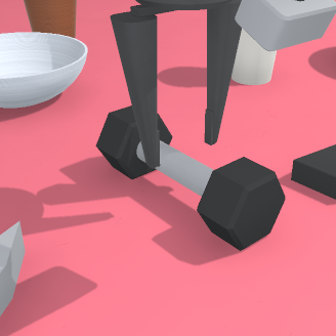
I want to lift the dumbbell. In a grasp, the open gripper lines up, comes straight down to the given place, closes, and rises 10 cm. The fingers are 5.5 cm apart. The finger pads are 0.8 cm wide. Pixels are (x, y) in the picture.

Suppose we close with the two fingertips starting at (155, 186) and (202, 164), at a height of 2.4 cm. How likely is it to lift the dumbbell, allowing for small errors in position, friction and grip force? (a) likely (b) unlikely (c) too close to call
a
